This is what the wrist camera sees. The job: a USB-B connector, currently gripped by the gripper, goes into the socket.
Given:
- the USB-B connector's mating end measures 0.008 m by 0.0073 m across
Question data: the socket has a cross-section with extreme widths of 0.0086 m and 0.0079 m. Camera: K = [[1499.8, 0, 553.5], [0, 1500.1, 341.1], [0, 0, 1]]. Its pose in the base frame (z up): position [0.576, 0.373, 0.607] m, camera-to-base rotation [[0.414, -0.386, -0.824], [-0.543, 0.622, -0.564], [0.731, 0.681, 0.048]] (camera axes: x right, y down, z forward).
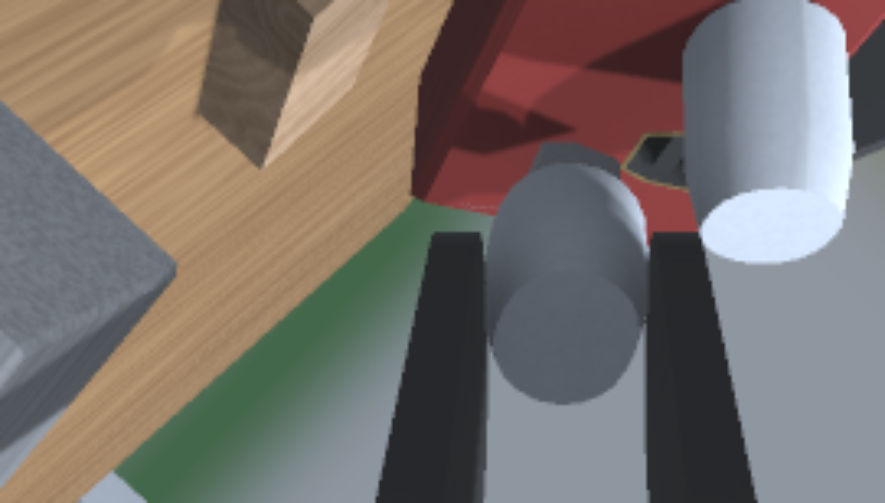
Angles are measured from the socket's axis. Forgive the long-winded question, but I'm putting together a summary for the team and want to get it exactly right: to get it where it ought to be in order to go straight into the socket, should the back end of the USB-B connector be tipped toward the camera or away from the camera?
Away
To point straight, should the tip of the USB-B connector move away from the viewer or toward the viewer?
toward
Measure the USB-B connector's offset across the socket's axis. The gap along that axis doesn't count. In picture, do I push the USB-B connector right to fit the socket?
Yes
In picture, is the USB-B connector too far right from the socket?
No
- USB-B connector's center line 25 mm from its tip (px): (566, 308)
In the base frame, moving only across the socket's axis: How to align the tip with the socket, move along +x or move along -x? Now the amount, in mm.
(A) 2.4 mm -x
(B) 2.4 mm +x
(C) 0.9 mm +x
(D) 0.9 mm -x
B
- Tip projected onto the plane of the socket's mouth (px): (567, 146)
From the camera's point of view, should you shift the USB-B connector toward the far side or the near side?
The far side
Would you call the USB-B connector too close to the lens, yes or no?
Yes
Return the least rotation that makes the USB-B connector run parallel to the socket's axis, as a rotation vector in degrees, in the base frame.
[14, -18, 26]
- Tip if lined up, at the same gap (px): (674, 194)
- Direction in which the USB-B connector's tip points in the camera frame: [0.01, -0.50, 0.87]
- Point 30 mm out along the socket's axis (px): (677, 450)
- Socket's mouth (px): (674, 159)
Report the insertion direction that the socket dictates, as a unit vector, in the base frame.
[0.00, -0.82, -0.57]
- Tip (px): (566, 181)
